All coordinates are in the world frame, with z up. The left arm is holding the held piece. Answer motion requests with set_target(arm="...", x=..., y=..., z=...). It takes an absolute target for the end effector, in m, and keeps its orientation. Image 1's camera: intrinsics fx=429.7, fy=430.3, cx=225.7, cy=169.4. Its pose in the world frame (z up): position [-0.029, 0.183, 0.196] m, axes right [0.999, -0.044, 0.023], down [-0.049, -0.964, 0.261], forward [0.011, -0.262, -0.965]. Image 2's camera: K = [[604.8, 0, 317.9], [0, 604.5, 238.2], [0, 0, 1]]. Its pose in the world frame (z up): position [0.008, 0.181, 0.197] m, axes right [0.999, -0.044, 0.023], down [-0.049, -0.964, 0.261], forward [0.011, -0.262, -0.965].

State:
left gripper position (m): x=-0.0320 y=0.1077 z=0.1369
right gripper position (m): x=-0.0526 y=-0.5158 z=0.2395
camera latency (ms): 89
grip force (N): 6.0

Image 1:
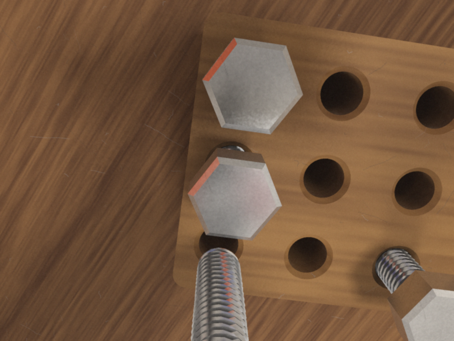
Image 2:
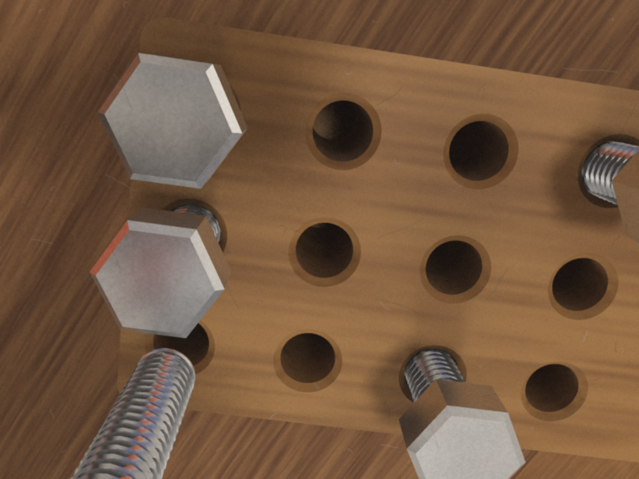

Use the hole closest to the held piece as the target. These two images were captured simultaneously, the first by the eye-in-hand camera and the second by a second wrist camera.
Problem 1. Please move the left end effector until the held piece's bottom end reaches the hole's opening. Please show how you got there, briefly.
Now at x=-0.0320 y=0.1077 z=0.1369
Move by x=0.0000 y=-0.0001 z=-0.0175
x: -0.0320 + 0.0000 = -0.0320
y: 0.1077 - 0.0001 = 0.1076
z: 0.1369 - 0.0175 = 0.1194
Answer: set_target(arm="left", x=-0.0320, y=0.1076, z=0.1194)
